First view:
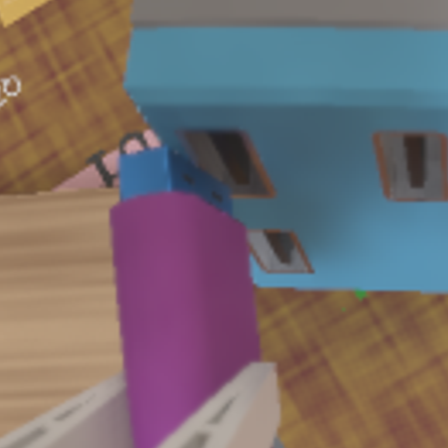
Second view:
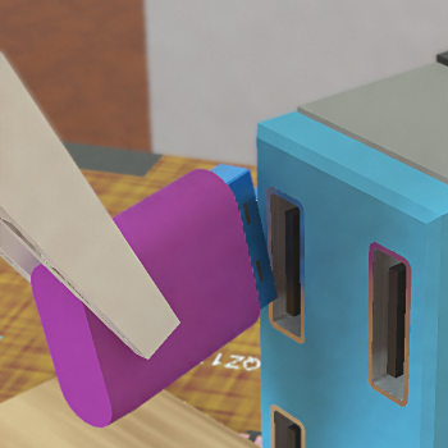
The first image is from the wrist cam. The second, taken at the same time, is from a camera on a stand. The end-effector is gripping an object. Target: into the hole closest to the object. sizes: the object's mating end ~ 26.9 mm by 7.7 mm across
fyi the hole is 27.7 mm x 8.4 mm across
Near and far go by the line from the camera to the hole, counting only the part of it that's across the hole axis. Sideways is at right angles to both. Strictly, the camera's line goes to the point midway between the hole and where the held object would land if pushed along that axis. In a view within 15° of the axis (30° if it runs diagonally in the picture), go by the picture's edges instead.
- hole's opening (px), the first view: (228, 165)
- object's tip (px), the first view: (177, 172)
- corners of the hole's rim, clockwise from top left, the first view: (181, 130), (239, 131), (270, 195), (220, 194)
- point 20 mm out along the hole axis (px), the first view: (216, 293)
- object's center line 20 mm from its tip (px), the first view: (190, 306)
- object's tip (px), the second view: (249, 231)
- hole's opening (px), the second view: (286, 266)
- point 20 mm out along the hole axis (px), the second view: (197, 301)
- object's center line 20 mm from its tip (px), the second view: (173, 281)
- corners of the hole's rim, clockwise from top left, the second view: (270, 191), (300, 207), (301, 338), (272, 321)
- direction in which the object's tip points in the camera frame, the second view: [0.56, -0.42, 0.72]
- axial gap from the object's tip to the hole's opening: 3.3 mm
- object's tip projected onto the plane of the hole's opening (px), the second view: (264, 225)
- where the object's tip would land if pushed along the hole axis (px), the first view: (179, 151)
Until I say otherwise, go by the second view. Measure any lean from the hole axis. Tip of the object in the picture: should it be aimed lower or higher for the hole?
lower
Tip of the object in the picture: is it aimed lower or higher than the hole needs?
higher
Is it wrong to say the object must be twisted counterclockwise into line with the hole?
Yes
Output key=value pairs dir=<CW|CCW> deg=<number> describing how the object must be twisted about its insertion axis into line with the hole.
dir=CW deg=8
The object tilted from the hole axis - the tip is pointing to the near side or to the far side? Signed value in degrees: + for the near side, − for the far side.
-5
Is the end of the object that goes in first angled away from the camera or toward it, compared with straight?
away
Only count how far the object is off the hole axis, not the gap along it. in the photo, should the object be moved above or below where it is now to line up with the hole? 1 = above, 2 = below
2
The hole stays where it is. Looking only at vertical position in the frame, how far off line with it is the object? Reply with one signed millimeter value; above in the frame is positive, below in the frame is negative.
+8.5 mm
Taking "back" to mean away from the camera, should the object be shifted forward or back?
forward
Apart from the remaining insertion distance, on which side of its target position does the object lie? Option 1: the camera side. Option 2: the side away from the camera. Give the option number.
2
